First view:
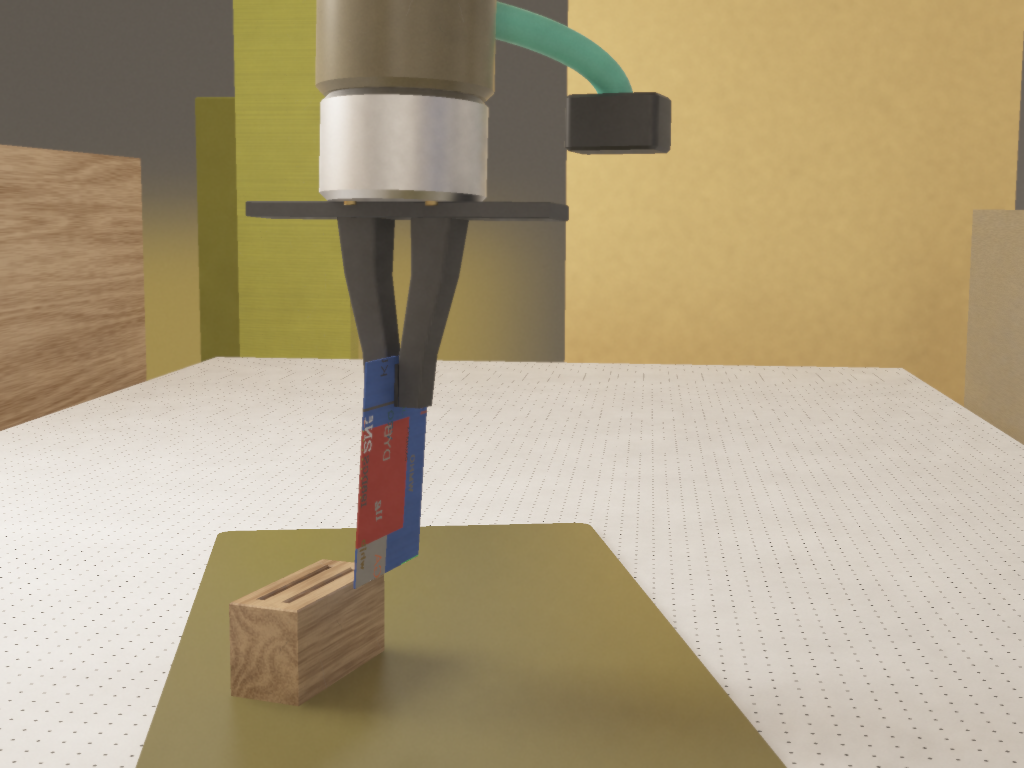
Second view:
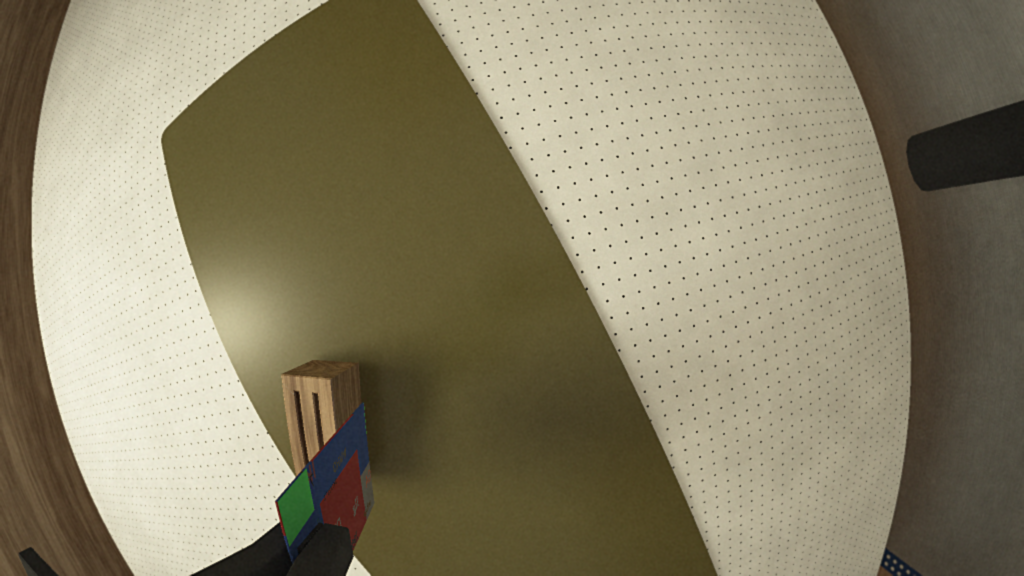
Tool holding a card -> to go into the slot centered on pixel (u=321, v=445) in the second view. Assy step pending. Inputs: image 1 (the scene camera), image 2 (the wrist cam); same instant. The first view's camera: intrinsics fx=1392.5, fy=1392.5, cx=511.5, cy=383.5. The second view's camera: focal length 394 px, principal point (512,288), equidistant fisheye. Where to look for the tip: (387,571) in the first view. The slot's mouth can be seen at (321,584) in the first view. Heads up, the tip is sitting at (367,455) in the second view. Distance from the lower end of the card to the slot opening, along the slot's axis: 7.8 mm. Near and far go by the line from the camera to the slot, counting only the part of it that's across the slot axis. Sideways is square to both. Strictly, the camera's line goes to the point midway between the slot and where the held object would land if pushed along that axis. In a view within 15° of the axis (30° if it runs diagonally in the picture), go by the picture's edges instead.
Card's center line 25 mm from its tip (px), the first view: (390,509)
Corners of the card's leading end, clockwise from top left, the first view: (355,587), (414,556), (416,556), (357,588)
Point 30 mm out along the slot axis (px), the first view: (320,510)
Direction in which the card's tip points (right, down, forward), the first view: [-0.07, 0.99, 0.15]
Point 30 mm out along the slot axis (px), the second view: (294,470)
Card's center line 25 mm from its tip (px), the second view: (352,481)
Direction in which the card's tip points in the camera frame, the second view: [-0.08, -0.04, 1.00]
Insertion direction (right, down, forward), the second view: [-0.01, -0.03, 1.00]
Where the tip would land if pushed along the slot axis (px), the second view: (373,449)
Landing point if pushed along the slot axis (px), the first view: (387,590)

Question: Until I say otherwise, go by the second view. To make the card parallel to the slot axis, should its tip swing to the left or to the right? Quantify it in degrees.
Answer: 3° right

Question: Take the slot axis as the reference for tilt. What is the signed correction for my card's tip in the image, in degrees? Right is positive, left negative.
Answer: 3°

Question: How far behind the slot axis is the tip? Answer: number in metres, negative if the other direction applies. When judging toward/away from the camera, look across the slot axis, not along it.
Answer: -0.0206

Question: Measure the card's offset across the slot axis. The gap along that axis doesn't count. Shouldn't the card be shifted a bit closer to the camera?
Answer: No

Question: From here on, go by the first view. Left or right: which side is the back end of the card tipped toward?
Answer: Right

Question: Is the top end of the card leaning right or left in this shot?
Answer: Right.
